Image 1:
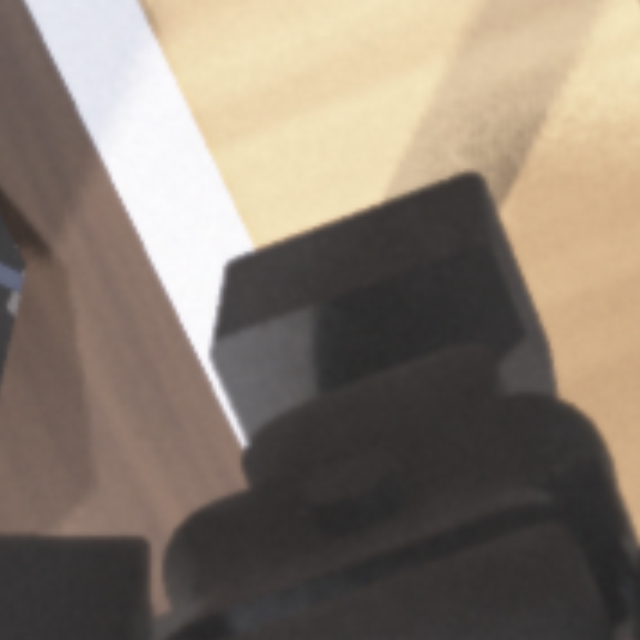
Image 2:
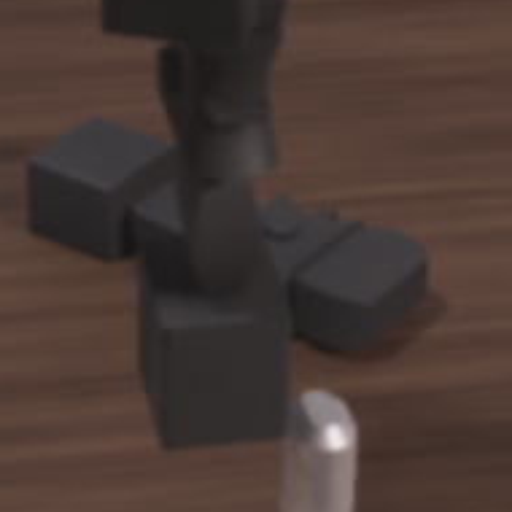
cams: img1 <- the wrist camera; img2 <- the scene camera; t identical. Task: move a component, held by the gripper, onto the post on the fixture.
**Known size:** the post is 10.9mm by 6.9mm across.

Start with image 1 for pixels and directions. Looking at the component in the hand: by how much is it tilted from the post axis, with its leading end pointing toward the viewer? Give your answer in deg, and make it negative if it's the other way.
0.0
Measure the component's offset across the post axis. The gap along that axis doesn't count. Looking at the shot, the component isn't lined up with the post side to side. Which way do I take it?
Right
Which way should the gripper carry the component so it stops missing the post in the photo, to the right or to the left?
It should carry it to the right.
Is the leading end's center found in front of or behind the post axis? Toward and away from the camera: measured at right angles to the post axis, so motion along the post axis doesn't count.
in front
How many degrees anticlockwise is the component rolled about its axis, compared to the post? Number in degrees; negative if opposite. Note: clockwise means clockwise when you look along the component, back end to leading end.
-1.8
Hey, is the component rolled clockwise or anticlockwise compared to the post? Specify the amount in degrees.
1.8 degrees clockwise
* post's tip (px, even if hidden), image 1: [444, 464]
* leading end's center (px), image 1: [388, 308]
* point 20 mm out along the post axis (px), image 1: [451, 592]
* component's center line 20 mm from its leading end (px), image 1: [389, 422]
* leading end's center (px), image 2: [211, 400]
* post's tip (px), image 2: [321, 408]
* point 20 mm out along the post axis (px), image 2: [328, 257]
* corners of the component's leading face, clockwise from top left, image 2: [135, 360], [258, 350], [289, 440], [161, 453]
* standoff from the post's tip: 2 mm
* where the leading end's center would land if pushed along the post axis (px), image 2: [210, 414]
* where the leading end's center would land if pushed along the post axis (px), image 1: [388, 299]
